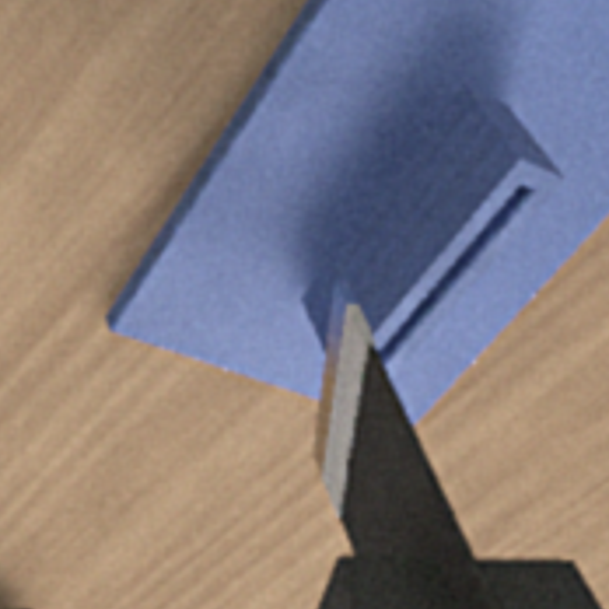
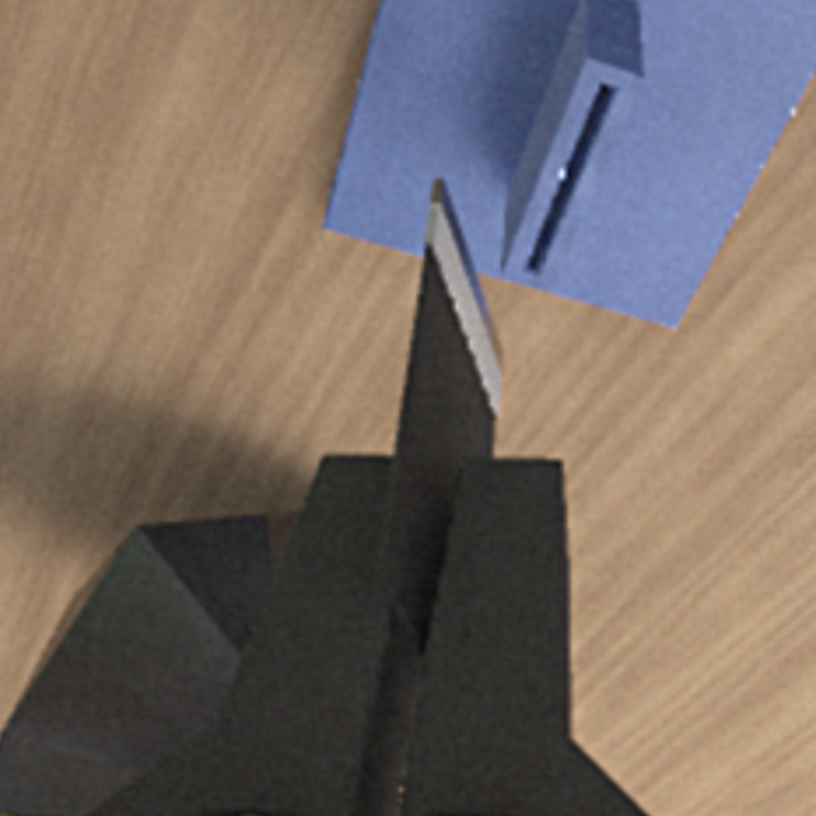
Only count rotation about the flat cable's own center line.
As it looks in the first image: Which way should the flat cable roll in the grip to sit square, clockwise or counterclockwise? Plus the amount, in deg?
10 degrees clockwise
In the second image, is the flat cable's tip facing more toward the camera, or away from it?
away
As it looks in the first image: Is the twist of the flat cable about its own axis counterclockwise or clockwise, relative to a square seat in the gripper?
counterclockwise
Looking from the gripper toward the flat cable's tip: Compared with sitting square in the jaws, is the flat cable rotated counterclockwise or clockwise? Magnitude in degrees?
10 degrees counterclockwise
